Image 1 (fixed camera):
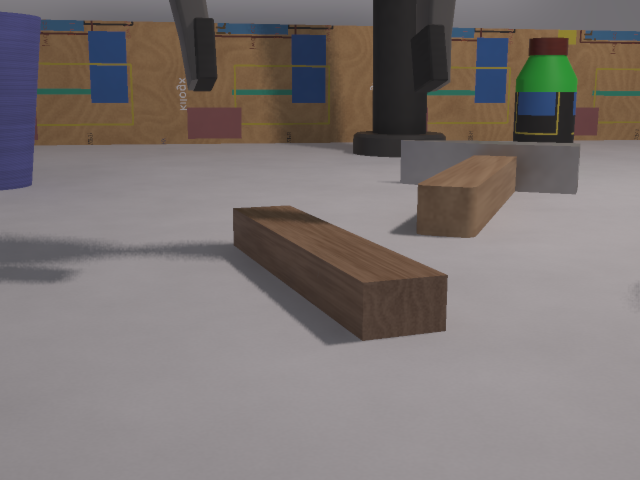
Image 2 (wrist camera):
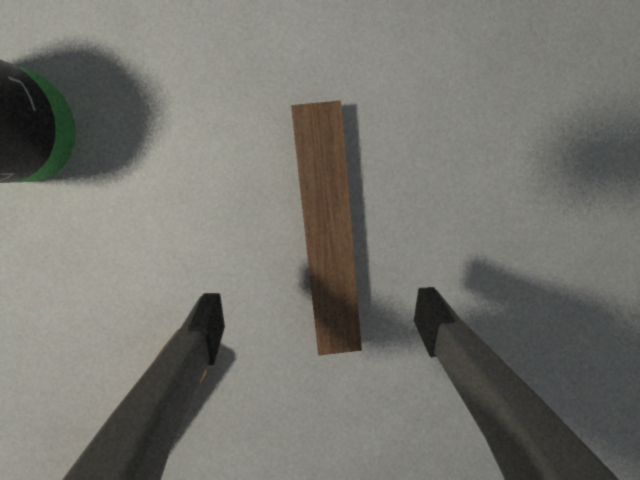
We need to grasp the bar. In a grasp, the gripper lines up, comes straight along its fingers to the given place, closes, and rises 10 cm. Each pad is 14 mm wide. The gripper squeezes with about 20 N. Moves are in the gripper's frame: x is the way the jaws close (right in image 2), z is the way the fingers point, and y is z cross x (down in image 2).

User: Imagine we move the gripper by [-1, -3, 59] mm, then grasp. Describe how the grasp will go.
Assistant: It's held firmly, and lifts cleanly.

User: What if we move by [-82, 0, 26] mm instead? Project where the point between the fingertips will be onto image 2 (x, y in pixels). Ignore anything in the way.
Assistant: [129, 277]

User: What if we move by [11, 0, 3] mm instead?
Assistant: [348, 302]

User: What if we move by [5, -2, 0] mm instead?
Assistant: [334, 302]

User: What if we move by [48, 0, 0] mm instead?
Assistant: [443, 304]

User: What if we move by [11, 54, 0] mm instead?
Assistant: [344, 405]

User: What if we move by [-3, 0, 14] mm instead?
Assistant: [311, 286]

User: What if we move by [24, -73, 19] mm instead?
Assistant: [386, 100]

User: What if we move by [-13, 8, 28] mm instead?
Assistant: [289, 286]
